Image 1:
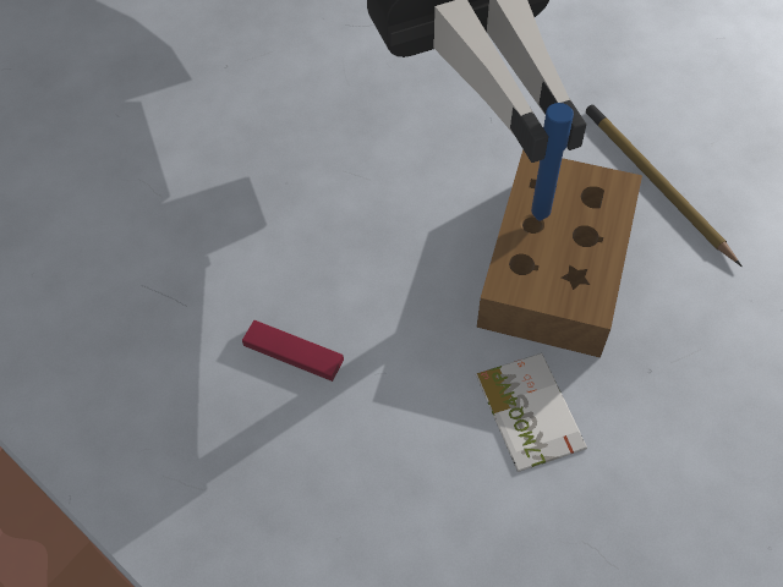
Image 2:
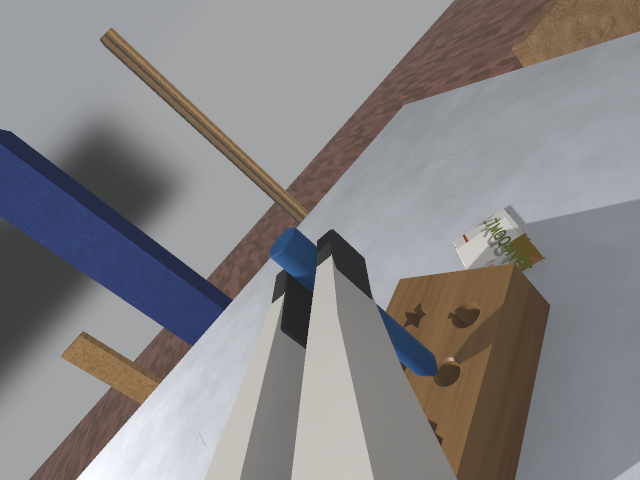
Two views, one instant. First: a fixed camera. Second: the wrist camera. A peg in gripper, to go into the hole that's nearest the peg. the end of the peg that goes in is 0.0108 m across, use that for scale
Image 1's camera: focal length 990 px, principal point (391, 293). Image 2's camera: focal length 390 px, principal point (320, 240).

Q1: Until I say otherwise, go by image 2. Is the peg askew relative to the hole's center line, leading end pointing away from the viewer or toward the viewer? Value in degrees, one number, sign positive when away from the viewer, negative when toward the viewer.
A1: +1

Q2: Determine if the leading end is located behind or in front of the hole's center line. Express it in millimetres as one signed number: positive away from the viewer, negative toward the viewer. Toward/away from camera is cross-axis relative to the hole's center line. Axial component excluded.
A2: +1

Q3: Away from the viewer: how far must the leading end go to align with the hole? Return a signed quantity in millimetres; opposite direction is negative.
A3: -1

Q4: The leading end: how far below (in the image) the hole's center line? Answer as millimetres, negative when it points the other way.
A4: +4

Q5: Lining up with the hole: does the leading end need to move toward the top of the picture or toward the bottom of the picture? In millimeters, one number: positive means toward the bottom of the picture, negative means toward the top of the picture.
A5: -4

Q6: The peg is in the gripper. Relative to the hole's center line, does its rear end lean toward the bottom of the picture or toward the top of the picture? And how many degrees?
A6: 0°

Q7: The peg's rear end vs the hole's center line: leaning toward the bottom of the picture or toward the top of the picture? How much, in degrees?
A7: 0°
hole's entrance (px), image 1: (532, 224)
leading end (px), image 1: (539, 217)
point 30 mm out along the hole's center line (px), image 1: (538, 191)
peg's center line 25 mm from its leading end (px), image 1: (545, 189)
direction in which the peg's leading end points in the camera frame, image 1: [0.01, 0.53, 0.85]
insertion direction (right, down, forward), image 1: [0.01, 0.52, 0.86]
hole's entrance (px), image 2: (447, 371)
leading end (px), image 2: (433, 371)
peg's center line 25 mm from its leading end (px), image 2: (395, 339)
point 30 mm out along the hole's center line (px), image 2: (401, 331)
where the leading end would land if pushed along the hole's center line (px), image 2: (439, 376)
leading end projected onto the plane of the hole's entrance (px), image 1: (538, 221)
